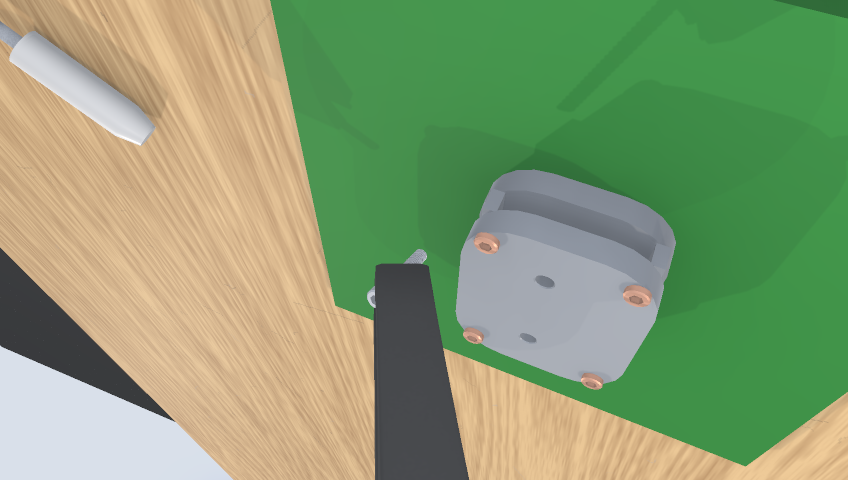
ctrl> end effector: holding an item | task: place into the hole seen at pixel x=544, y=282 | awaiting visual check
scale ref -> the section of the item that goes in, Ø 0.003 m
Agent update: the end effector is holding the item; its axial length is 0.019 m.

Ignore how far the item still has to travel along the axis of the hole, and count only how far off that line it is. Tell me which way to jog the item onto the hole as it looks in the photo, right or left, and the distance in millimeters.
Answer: Right, 26.3 millimeters

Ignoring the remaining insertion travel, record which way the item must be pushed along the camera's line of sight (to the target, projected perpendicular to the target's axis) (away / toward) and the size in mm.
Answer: Toward, 6.7 mm

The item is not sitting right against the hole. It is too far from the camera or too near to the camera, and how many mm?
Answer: Too far from the camera, by 6.7 mm.

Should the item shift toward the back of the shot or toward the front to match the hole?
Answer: Toward the front

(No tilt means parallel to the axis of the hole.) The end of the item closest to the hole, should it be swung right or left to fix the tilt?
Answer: It should be swung left.

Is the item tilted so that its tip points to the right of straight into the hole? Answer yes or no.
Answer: yes

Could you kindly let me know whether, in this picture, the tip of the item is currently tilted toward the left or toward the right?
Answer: The tip is tilted toward the right.

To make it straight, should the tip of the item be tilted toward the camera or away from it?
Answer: The tip should be tilted 19° toward the camera.

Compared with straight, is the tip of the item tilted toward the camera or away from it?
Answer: The tip is tilted 19° away from the camera.
